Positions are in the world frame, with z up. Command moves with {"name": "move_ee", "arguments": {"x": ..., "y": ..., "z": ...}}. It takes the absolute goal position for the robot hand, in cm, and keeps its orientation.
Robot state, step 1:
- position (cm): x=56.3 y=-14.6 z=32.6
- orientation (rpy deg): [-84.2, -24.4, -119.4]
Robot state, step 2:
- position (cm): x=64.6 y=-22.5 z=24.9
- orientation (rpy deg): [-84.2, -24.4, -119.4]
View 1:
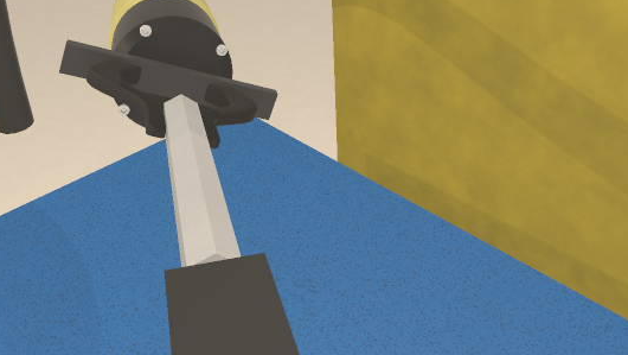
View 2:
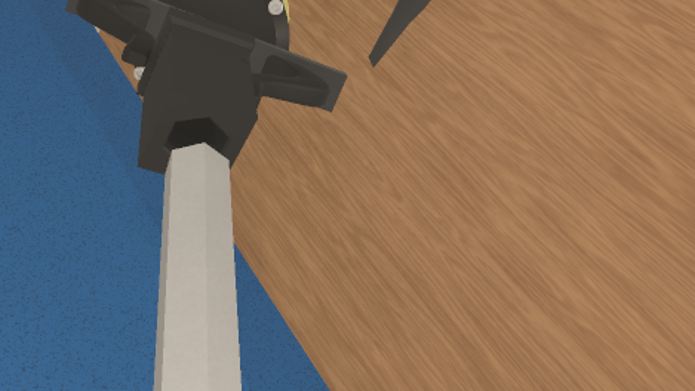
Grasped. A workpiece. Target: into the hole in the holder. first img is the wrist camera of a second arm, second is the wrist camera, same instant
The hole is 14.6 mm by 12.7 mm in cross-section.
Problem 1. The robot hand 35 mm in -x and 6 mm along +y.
{"name": "move_ee", "arguments": {"x": 61.1, "y": -21.9, "z": 24.9}}
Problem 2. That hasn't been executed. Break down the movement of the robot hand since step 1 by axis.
x=8.3 y=-7.9 z=-7.7
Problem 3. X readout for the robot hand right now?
64.6
